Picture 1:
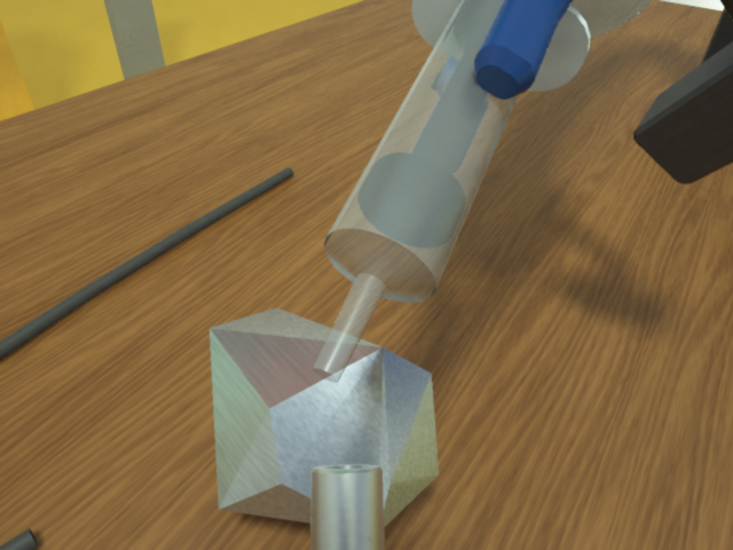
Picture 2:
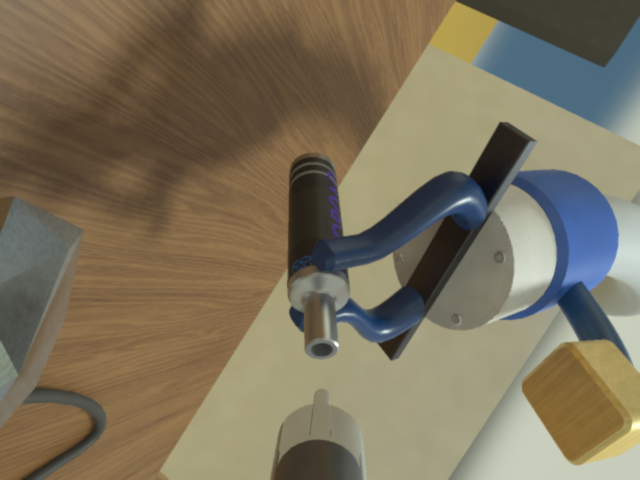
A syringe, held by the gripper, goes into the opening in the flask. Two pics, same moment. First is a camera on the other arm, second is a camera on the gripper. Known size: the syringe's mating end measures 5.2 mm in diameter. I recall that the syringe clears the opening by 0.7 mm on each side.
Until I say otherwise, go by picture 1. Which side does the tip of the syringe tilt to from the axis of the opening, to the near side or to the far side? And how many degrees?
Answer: 12° to the near side

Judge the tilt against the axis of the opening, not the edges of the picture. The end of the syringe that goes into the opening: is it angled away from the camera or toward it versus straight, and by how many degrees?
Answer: Toward the camera, 12°

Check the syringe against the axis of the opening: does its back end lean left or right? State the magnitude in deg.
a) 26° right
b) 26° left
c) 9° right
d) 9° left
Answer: a

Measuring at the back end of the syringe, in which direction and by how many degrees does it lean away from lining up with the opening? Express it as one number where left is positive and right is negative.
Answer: -26°
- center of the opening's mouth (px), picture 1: (346, 467)
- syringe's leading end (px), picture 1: (325, 375)
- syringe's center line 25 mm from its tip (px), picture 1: (390, 243)
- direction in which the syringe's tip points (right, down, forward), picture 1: [-0.40, 0.80, -0.44]
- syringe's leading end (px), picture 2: (321, 395)
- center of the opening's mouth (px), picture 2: (321, 349)
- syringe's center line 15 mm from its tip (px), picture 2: (320, 429)
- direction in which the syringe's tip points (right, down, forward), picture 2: [0.03, -0.22, 0.98]
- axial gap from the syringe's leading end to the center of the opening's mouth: 12.8 mm
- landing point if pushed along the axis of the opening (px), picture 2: (319, 356)
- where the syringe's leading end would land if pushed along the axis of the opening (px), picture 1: (325, 467)
